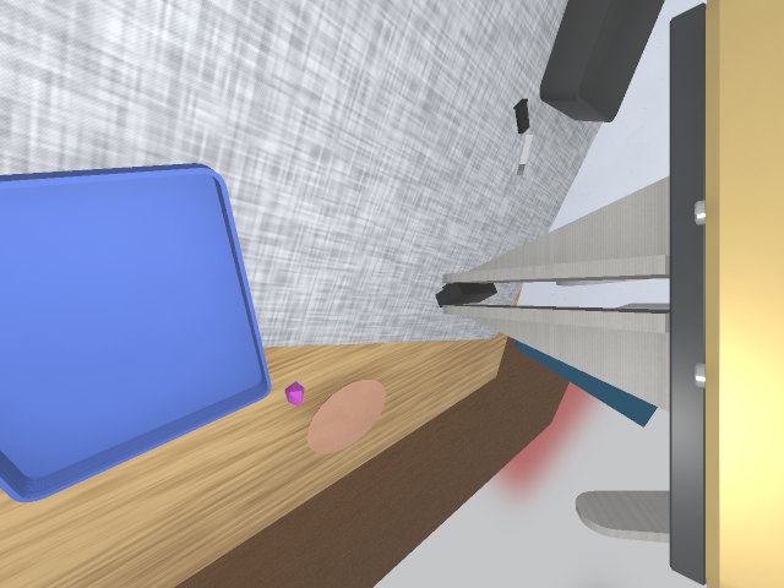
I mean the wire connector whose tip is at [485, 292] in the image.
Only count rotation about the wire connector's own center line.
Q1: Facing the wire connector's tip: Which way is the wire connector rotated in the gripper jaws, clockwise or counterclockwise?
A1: clockwise

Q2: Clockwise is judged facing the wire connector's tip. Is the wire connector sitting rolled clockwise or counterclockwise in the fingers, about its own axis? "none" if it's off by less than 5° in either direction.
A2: clockwise

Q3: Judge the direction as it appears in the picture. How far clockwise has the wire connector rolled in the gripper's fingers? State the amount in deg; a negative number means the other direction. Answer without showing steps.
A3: -26
